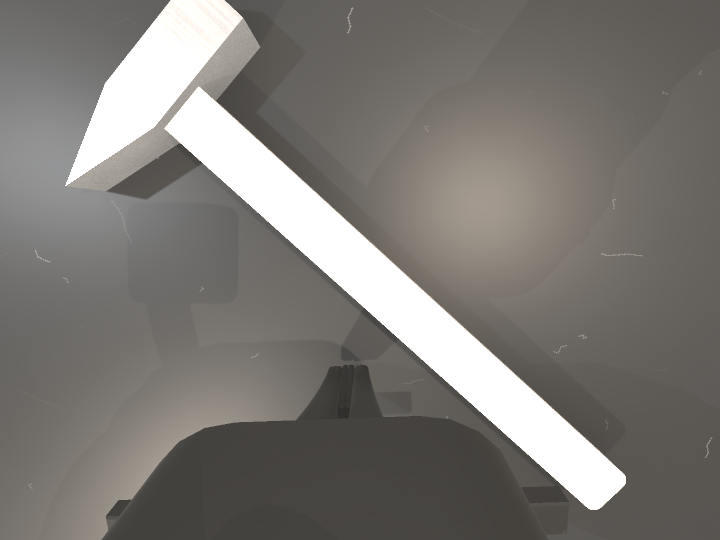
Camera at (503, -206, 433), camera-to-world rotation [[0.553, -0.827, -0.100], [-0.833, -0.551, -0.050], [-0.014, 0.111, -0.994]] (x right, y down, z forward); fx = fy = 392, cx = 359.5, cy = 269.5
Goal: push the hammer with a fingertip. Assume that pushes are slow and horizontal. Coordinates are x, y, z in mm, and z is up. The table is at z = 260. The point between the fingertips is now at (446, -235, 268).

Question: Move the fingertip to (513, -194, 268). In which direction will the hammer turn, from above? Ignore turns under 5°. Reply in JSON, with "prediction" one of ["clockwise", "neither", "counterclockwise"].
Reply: {"prediction": "counterclockwise"}

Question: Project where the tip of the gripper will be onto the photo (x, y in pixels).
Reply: (355, 189)

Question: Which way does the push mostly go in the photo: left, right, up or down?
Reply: up
